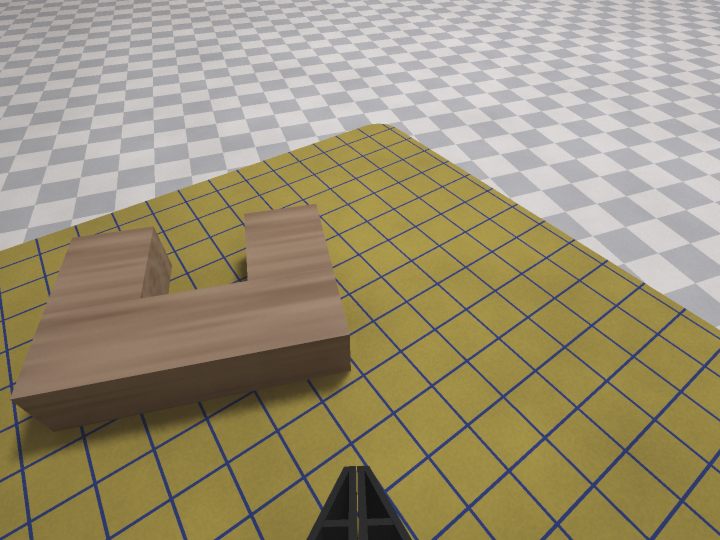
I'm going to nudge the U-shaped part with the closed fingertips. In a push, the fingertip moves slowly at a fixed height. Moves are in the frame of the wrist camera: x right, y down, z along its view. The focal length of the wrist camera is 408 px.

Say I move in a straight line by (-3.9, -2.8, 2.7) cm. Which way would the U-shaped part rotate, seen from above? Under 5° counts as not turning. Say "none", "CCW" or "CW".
none
